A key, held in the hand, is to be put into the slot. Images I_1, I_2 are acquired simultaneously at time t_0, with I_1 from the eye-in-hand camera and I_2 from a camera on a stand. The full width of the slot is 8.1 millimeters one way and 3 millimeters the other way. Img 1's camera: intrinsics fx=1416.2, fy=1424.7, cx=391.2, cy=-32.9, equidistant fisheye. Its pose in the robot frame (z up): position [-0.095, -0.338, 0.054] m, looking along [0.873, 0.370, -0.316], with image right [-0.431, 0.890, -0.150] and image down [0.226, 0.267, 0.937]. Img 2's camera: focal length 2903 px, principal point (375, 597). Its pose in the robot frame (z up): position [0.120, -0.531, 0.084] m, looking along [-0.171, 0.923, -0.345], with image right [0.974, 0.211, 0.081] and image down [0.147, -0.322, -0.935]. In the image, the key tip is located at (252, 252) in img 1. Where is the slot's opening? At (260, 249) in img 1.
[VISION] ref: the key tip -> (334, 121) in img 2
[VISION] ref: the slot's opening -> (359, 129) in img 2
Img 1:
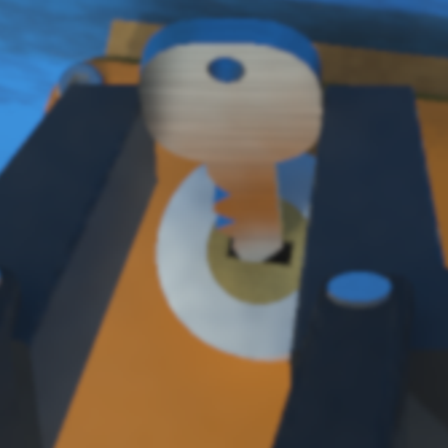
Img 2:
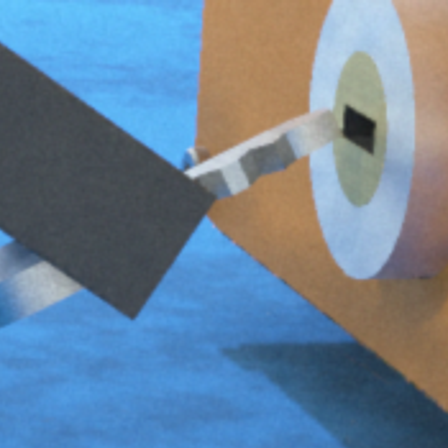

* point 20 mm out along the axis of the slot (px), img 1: (222, 222)
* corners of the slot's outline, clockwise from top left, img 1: (230, 232), (294, 242), (290, 266), (226, 256)
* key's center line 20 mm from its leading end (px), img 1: (238, 148)
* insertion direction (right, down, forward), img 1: [0.12, 0.33, 0.93]
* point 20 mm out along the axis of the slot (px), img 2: (142, 127)
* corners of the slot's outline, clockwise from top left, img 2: (344, 102), (376, 121), (374, 156), (342, 136)
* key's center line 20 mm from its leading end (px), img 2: (131, 221)
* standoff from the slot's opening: 0.3 cm
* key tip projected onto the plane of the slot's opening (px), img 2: (361, 121)
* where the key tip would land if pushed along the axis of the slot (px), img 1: (256, 255)

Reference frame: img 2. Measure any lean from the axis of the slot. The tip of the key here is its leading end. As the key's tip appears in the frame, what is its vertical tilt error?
Tip tilted up

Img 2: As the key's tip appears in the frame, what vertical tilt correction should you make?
Tip tilted down

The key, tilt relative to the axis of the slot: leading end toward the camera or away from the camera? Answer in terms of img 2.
toward

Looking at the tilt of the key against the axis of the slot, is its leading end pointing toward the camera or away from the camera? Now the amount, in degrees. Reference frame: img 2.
8° toward

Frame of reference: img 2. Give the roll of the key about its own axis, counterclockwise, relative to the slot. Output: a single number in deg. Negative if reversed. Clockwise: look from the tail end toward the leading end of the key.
+10

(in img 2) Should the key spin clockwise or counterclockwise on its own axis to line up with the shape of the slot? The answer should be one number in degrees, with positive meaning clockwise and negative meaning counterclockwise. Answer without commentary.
+10

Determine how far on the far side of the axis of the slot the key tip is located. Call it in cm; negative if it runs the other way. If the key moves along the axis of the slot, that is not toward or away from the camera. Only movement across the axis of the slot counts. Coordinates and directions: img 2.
0.0

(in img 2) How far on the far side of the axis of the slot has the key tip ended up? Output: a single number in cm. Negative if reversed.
0.0
